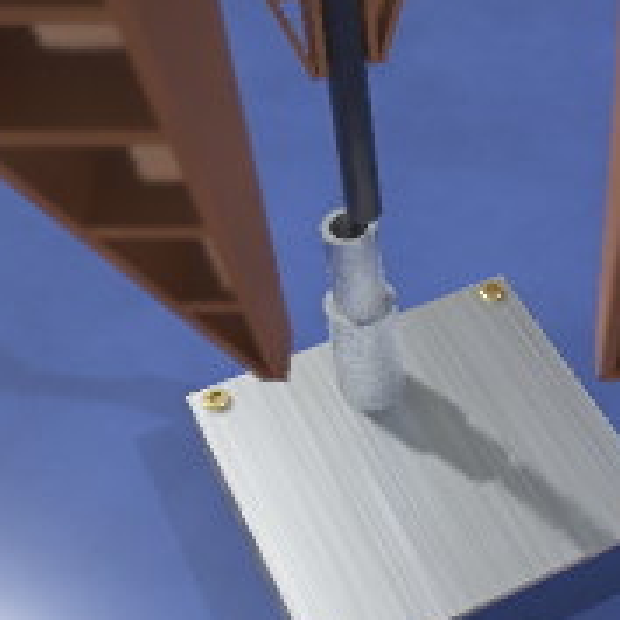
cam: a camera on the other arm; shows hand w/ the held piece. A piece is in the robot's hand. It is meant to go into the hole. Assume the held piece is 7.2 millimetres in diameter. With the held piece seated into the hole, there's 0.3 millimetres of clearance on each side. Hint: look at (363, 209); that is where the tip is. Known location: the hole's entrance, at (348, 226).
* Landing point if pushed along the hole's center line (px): (366, 231)
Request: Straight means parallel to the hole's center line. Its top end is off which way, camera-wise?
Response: Toward the camera.
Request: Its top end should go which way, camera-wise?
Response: Away from the camera.
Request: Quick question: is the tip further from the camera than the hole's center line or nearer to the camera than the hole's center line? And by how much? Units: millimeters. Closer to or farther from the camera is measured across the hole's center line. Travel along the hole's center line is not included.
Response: 2.2 mm nearer
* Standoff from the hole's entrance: 5.8 mm
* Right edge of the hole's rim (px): (368, 223)
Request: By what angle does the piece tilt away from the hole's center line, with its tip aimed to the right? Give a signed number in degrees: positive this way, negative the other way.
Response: 0
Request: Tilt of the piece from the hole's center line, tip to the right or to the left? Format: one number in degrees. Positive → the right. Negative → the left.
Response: 0
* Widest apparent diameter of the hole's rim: 39 px
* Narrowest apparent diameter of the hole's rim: 27 px
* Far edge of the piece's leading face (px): (361, 195)
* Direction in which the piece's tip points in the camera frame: [-0.02, 0.54, 0.84]
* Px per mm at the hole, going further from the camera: 3.5
